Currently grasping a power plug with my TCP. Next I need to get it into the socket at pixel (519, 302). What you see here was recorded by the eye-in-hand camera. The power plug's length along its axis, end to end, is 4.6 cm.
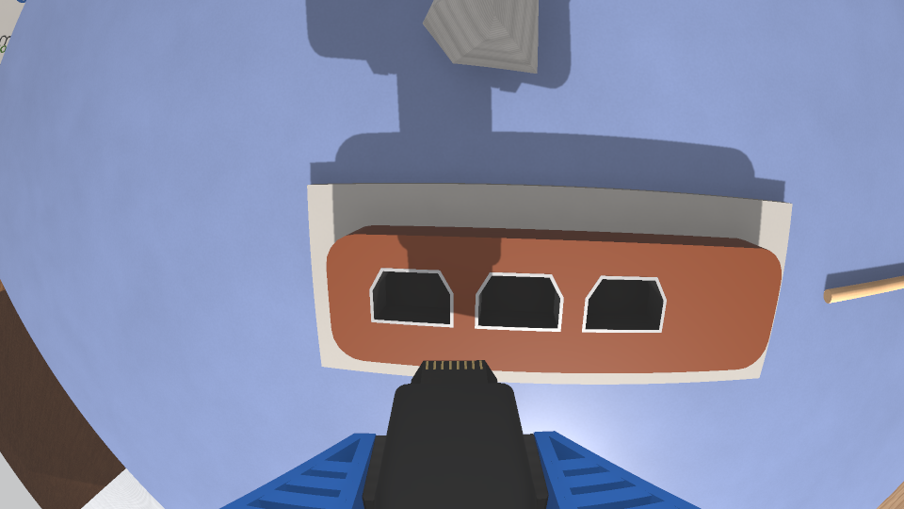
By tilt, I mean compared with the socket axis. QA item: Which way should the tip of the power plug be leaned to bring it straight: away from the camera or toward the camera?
The tip should be leaned 3° away from the camera.

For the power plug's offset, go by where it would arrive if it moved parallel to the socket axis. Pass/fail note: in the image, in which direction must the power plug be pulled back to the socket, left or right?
Right

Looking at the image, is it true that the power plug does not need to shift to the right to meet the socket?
No

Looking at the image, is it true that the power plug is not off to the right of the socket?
Yes

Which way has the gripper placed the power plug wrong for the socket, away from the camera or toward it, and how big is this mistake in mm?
Away from the camera, 17 mm.

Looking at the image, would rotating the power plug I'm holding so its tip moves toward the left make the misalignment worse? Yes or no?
Yes

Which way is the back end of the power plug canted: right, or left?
It's canted right.

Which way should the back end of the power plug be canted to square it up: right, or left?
It should be canted left.
